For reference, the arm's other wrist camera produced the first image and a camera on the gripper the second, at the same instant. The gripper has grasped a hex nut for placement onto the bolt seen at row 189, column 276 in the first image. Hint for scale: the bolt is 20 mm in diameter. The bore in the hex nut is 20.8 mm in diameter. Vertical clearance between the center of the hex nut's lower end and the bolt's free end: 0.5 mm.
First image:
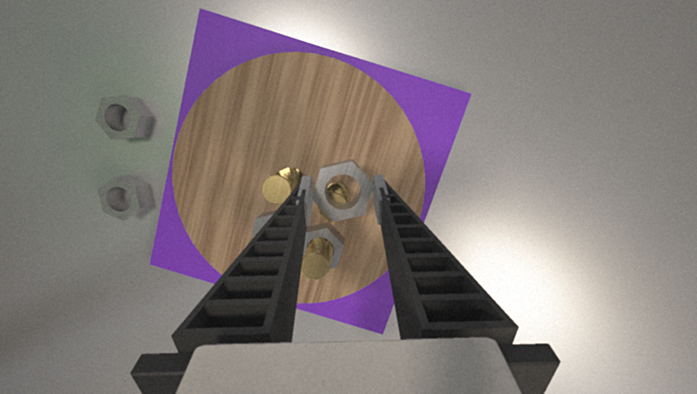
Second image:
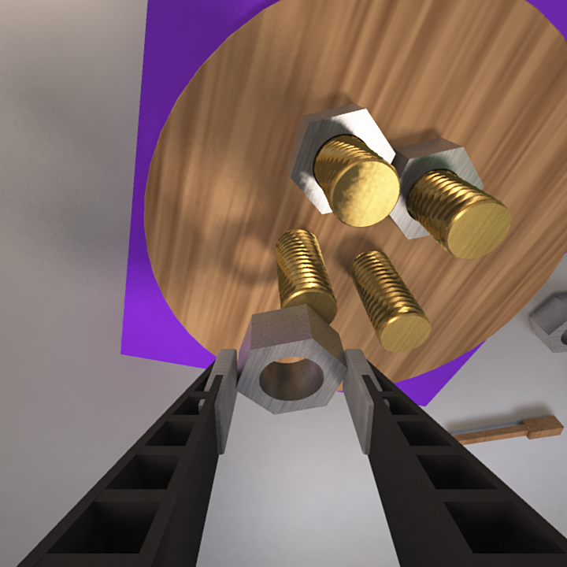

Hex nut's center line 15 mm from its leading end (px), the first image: (342, 191)
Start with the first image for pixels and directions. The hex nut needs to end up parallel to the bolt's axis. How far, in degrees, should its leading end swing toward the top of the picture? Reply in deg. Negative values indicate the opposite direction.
-1
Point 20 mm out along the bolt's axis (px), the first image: (267, 195)
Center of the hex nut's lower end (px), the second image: (288, 342)
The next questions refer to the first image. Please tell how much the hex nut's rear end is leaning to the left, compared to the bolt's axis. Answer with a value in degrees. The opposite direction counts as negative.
-1
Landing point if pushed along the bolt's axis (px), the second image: (288, 341)
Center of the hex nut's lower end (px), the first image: (343, 186)
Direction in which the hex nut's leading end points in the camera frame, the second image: [-0.04, -0.55, 0.83]
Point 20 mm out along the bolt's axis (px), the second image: (428, 378)
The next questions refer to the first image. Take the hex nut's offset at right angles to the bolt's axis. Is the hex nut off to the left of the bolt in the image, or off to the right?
It's off to the right.
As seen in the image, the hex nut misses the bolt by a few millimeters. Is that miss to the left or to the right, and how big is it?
To the right, 43.0 mm
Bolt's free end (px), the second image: (405, 334)
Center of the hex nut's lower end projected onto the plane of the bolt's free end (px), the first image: (343, 186)
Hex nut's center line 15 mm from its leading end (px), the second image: (291, 375)
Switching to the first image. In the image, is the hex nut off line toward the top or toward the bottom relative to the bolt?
Toward the top
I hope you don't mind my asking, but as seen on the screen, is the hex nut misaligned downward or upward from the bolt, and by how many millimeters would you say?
Upward, 2.2 mm
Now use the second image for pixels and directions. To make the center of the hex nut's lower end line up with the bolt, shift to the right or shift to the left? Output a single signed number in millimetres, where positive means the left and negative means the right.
-41.1
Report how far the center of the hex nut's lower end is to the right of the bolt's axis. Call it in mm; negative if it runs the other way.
-41.1
